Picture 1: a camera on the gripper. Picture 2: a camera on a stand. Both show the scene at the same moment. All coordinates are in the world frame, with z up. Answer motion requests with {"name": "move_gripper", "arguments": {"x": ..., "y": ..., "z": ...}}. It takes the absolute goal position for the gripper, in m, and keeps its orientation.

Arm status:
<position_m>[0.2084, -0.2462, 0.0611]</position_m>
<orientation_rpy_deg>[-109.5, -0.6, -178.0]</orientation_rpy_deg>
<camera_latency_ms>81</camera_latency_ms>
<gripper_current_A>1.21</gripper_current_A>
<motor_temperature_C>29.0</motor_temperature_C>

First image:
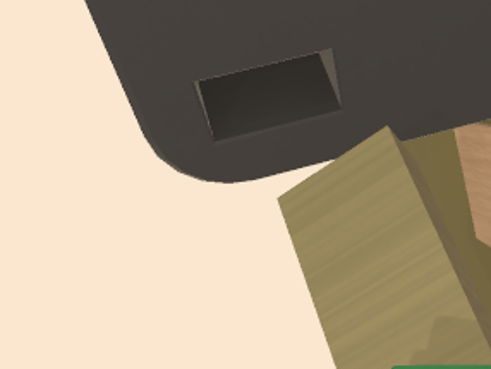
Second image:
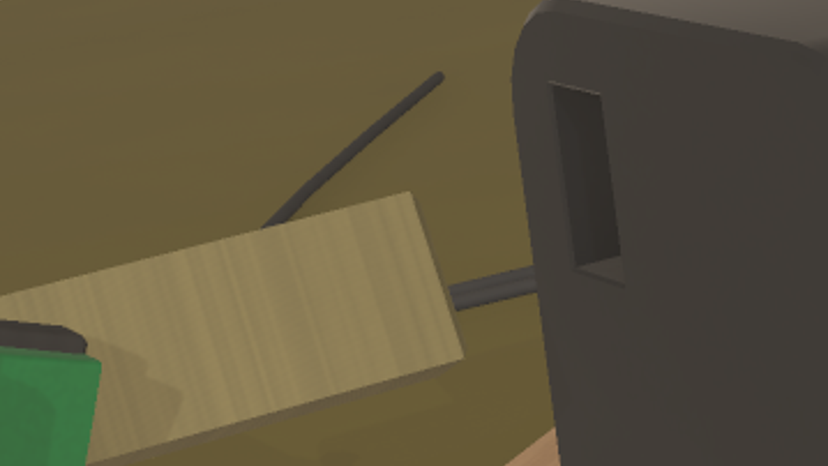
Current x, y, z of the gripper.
[0.2084, -0.2462, 0.0611]
